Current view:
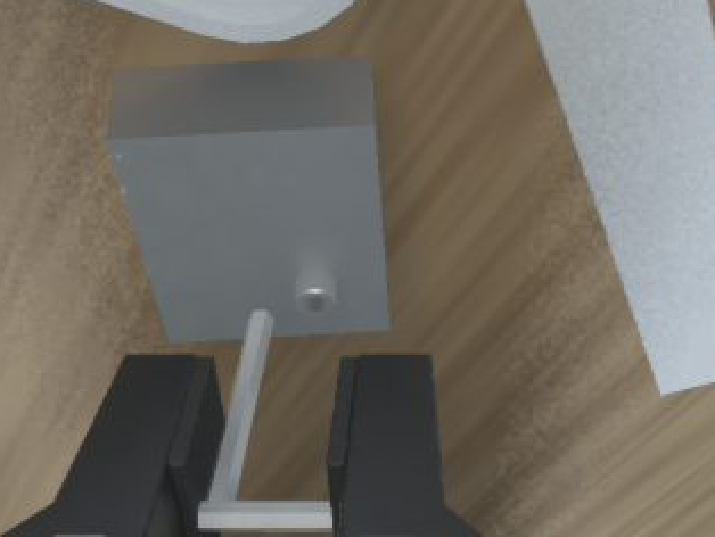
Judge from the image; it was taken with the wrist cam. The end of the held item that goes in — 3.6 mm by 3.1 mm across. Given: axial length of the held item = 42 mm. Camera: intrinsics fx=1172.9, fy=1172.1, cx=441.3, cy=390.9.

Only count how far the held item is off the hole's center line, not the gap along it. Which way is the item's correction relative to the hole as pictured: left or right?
Right

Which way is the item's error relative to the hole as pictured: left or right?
Left

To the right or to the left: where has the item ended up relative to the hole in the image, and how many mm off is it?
To the left, 8 mm

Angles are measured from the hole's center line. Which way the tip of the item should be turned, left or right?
It should be turned to the left.

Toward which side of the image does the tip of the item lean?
Right

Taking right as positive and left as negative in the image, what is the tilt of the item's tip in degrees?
6.2°

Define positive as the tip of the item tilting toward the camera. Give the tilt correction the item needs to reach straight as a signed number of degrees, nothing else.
13.1

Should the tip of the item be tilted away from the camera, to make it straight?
No

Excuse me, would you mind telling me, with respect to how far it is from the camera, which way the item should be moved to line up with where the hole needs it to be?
Farther from the camera

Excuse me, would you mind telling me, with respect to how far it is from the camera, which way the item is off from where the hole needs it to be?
Too near the camera

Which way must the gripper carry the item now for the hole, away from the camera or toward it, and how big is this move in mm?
Away from the camera, 9 mm.
